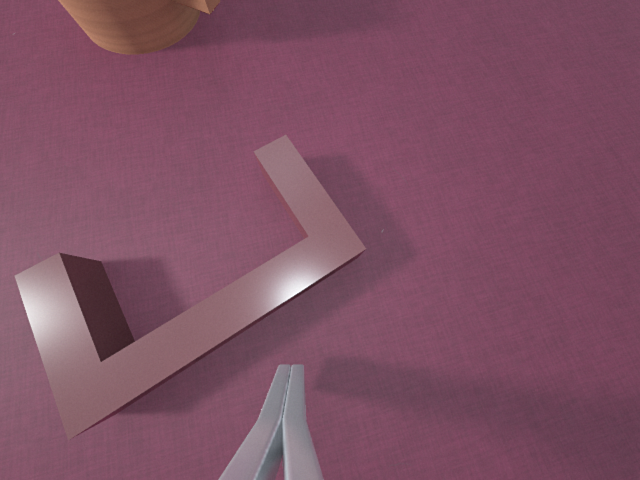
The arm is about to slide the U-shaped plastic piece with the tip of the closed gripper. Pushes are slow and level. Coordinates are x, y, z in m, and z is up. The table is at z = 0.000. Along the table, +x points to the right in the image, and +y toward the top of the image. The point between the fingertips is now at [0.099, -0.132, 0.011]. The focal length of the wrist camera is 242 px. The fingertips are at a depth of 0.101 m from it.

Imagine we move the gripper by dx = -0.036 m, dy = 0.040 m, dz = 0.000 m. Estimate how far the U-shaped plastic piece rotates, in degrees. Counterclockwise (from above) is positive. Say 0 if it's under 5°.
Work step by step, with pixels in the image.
The push goes from [291, 381] to [215, 283].
In the image, it goes mostly up.
The center of mass is at [215, 284].
The push's line passes through the center of mass.
Pushing up, through the center of mass, slides it with almost no turn.
Answer: 0

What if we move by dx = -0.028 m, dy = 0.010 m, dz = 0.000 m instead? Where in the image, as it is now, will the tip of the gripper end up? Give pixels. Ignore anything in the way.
[226, 354]

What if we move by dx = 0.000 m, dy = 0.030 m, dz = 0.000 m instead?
[293, 306]

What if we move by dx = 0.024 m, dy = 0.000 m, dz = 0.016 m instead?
[354, 395]

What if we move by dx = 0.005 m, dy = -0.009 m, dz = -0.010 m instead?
[304, 396]
